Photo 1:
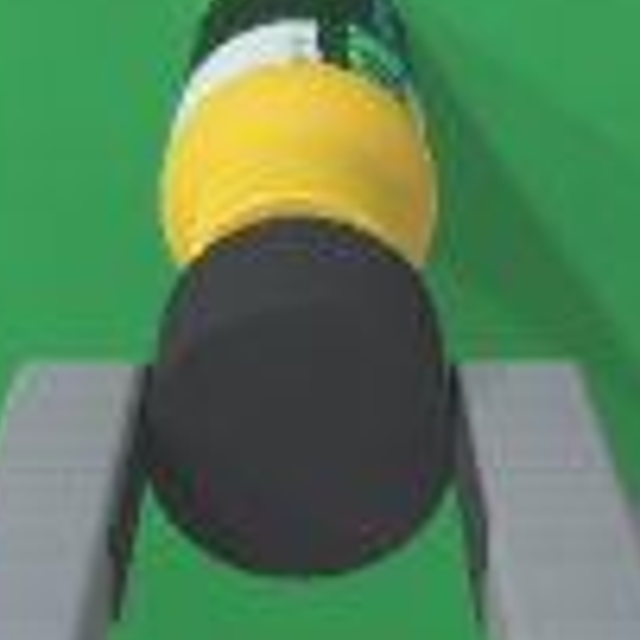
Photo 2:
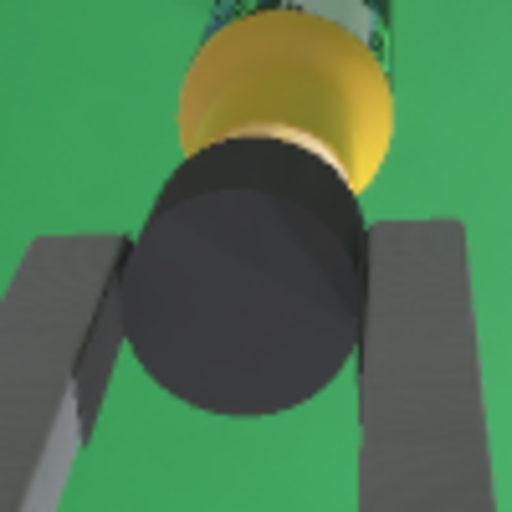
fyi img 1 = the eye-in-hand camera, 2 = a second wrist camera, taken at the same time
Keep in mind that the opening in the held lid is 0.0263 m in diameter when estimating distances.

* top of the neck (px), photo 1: [296, 302]
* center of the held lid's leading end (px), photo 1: [300, 343]
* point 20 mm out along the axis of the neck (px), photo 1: [295, 387]
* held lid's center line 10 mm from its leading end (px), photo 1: [300, 395]
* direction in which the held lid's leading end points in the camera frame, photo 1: [0.00, -0.34, 0.94]
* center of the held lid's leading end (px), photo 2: [257, 238]
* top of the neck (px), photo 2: [267, 203]
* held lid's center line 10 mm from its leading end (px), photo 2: [249, 271]
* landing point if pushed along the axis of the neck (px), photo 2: [264, 203]
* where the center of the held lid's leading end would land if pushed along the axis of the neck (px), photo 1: [300, 301]

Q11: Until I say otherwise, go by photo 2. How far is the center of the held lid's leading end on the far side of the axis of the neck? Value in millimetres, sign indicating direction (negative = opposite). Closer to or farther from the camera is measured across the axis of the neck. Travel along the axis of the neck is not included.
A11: 0.1

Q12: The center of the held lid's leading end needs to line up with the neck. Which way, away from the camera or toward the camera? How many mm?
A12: 0.1 mm toward

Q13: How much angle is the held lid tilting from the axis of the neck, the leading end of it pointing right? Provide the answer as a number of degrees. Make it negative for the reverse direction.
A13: 1.3

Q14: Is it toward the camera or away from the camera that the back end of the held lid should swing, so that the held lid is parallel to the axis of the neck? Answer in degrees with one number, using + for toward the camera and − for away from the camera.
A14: -4.1

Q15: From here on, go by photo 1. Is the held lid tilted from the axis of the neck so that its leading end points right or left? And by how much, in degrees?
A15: 0.3° left
